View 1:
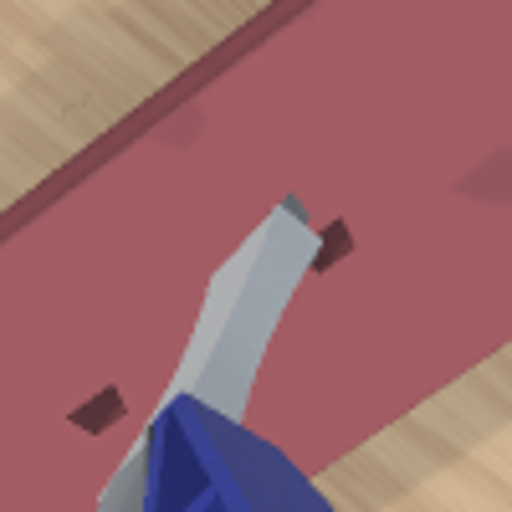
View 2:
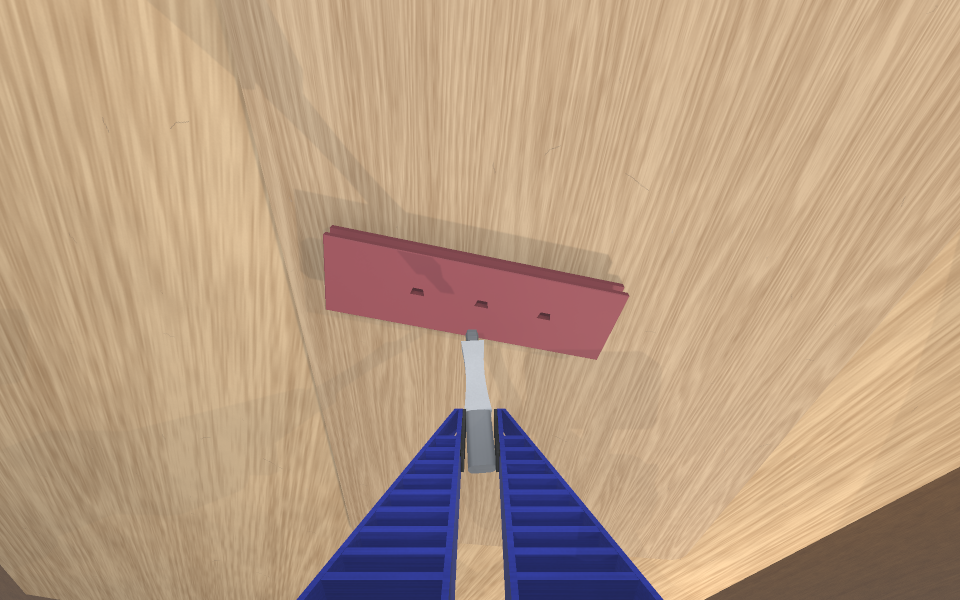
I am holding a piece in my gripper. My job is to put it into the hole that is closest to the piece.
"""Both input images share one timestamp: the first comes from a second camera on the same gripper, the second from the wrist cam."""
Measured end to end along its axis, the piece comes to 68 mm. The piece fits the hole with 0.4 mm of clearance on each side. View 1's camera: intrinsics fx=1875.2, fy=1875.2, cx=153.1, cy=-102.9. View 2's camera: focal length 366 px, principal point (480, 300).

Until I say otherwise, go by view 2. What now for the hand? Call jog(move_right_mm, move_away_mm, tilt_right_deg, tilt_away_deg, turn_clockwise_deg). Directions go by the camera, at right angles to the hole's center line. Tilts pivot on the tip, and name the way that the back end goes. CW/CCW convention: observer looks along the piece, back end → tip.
jog(3.9, -9.0, -7, -7, 12)
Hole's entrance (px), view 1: (326, 247)
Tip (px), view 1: (285, 219)
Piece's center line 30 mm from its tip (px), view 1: (213, 374)
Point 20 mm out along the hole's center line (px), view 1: (323, 342)
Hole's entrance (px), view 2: (481, 304)
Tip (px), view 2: (471, 331)
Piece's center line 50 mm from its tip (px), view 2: (478, 422)
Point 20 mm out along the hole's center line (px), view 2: (480, 328)
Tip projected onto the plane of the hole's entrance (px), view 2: (473, 317)
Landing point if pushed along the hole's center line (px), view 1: (289, 170)
